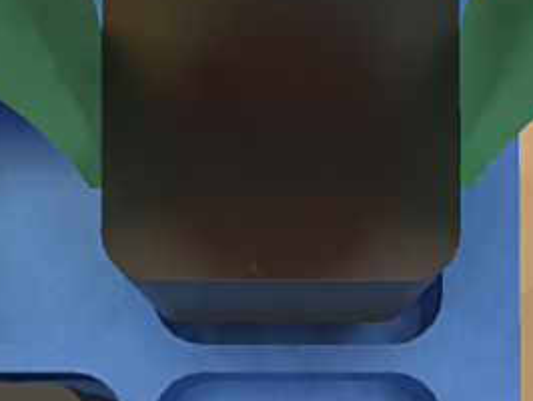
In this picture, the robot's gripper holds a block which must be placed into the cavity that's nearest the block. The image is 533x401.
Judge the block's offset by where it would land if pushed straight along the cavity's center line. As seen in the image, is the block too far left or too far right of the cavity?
Too far left
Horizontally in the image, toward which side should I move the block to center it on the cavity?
The right.
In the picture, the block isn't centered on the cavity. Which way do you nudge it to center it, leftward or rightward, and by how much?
Rightward, 3.2 mm
